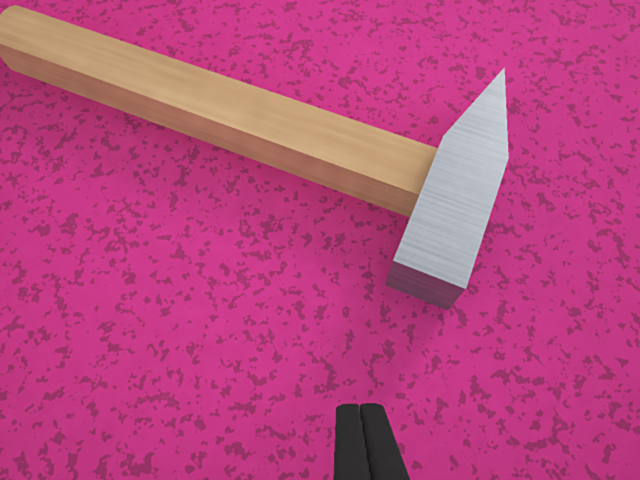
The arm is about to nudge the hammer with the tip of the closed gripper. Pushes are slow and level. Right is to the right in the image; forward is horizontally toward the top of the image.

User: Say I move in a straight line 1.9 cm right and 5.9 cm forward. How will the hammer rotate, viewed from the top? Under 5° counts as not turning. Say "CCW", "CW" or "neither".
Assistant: neither

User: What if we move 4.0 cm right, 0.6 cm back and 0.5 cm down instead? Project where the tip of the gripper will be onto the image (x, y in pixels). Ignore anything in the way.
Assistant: (494, 430)

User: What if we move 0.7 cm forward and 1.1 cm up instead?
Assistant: (361, 377)
